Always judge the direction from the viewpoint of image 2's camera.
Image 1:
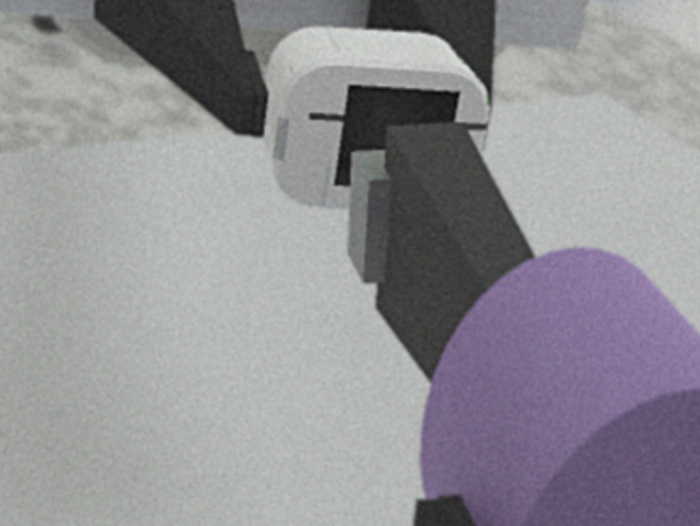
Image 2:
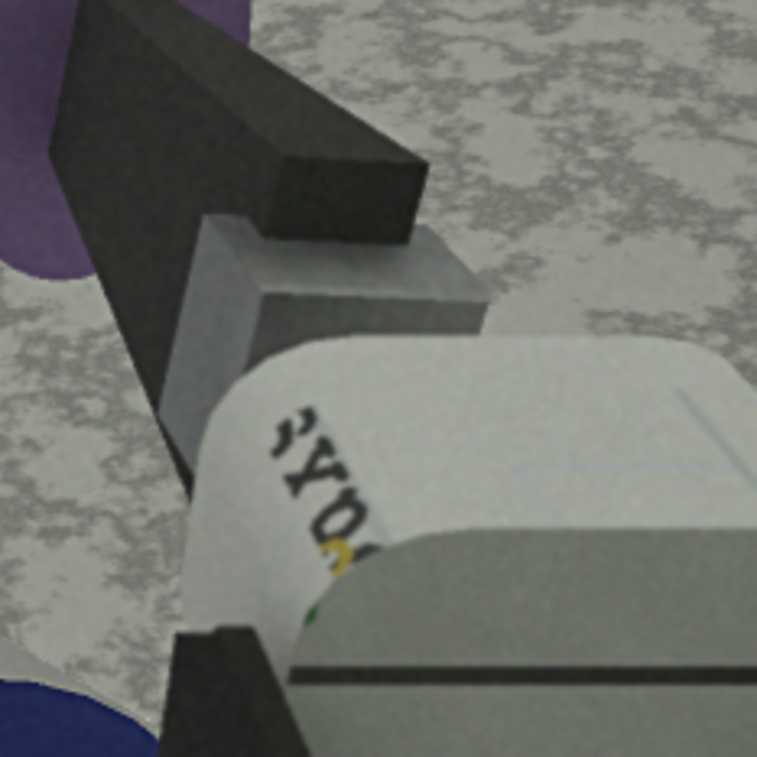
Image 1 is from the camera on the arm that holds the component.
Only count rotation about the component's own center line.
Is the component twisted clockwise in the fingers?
yes
